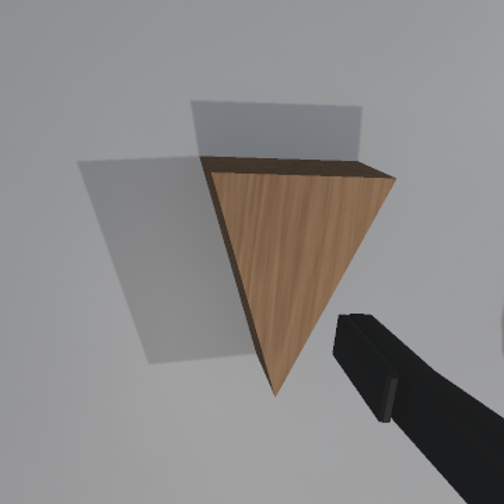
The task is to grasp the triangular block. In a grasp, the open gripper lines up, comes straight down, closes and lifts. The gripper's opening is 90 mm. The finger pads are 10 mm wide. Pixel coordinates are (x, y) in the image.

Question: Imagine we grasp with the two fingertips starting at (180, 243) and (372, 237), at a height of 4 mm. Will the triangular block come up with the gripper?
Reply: Yes.
